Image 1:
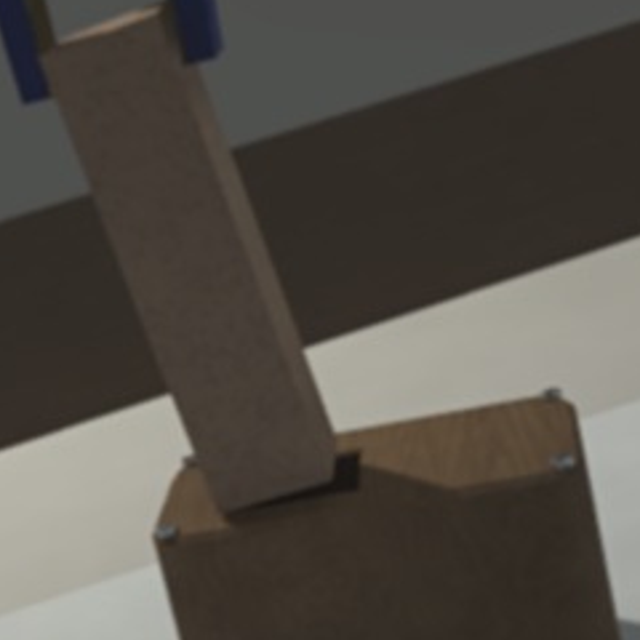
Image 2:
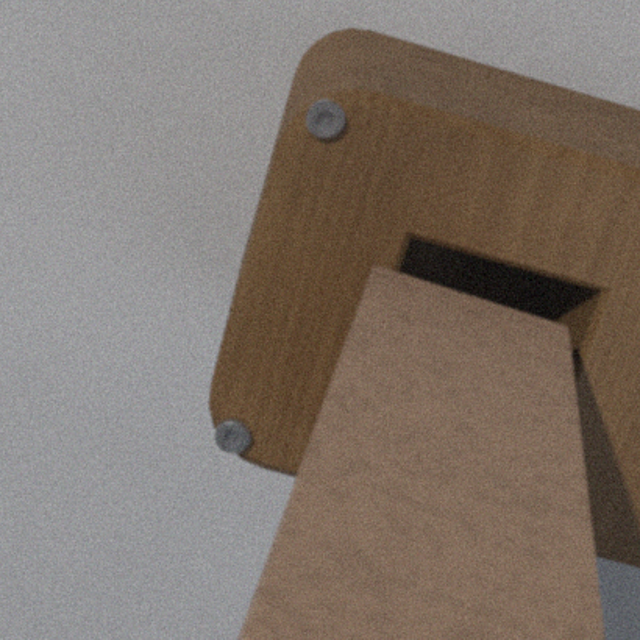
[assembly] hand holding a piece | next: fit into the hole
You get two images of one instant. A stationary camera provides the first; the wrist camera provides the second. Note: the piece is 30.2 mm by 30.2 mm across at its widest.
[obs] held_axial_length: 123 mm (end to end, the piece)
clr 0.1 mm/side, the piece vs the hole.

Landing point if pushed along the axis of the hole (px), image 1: (281, 488)
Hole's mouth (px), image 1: (300, 478)

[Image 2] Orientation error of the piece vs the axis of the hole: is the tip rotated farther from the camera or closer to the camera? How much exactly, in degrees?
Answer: 3° farther

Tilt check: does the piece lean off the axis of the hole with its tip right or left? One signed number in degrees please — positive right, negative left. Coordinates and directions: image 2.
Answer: +6

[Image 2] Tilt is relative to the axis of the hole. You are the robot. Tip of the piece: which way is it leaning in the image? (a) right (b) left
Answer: a
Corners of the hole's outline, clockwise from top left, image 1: (247, 469), (360, 449), (356, 489), (237, 510)
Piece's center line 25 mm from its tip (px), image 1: (245, 389)
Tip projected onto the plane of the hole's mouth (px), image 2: (438, 377)
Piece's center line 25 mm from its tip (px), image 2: (429, 454)
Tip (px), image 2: (439, 385)

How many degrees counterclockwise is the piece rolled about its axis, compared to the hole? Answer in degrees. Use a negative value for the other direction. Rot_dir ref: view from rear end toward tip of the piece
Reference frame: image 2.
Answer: 0

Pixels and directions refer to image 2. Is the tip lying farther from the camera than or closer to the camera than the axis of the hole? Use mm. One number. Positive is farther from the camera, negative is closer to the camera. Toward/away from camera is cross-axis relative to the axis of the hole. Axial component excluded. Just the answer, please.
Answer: +2.0
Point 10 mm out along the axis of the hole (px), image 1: (291, 443)
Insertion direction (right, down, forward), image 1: [0.26, 0.93, 0.26]
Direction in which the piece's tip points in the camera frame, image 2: [0.12, -0.28, 0.95]
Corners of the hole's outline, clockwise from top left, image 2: (410, 239), (603, 293), (538, 468), (352, 418)
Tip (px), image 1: (278, 476)
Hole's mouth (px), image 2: (476, 357)

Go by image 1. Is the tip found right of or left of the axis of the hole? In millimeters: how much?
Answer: 5.2 mm left

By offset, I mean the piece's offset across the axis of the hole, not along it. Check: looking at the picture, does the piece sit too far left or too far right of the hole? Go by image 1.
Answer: Too far left
